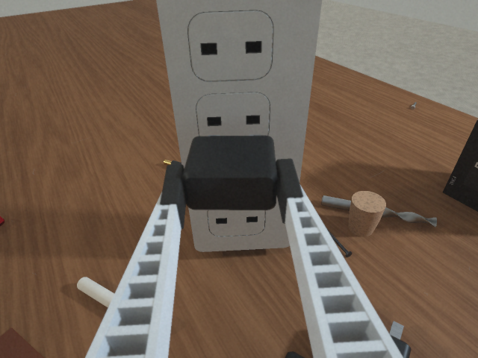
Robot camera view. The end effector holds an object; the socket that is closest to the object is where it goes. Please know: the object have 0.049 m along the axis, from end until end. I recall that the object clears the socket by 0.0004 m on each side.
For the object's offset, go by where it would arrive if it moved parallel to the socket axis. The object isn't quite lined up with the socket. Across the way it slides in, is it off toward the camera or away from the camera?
away
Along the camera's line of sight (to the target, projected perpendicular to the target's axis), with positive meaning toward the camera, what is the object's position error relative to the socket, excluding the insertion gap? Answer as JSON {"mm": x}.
{"mm": -3.3}
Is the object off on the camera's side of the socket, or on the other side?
the other side
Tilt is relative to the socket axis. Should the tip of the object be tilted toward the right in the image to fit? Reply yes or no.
no
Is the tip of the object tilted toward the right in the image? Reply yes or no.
yes
